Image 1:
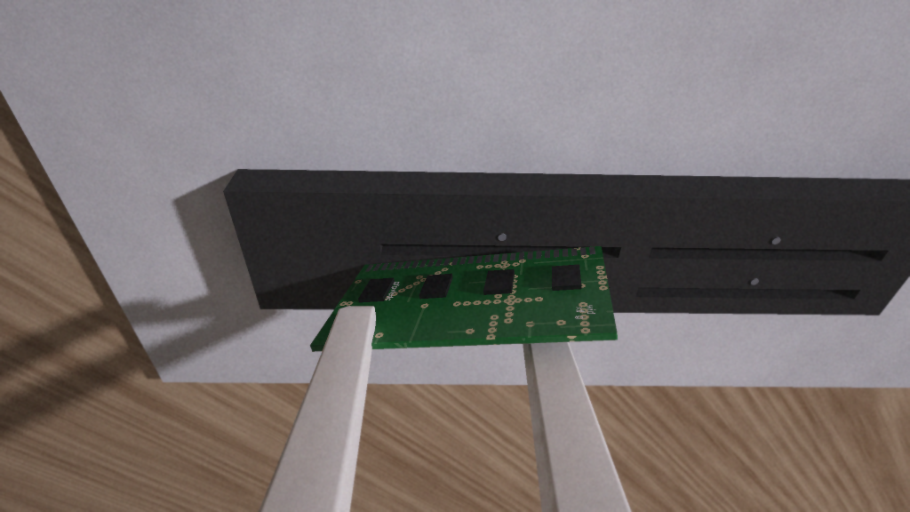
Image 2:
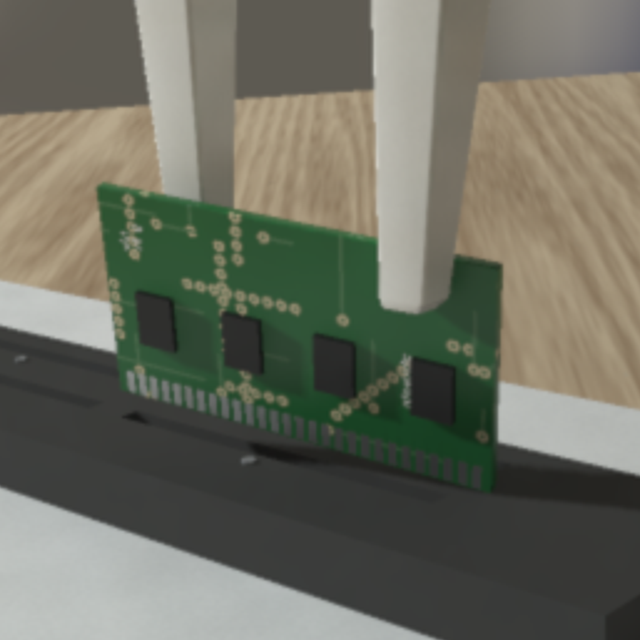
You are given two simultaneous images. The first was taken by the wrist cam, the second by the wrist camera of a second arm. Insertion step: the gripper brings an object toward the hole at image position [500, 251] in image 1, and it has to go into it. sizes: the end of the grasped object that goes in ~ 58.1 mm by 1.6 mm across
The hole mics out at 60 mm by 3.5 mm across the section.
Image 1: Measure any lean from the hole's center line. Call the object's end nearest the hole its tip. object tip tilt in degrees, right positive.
9
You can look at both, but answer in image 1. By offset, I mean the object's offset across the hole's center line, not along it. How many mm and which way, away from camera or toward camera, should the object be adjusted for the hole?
1.7 mm away from the camera.
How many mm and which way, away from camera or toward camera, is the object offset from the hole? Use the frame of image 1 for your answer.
1.7 mm toward the camera.
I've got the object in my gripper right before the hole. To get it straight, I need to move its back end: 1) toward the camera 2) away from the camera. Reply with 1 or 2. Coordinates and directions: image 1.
2
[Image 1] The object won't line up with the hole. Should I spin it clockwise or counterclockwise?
Spin it 12° clockwise.
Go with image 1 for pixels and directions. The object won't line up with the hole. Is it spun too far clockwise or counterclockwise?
It's spun 12° too far counterclockwise.
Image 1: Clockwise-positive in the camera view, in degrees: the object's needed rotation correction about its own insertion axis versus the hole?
12°
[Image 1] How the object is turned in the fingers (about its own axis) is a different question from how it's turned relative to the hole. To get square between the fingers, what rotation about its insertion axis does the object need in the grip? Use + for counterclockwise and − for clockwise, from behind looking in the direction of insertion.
-11°
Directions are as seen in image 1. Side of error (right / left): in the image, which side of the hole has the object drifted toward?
Left
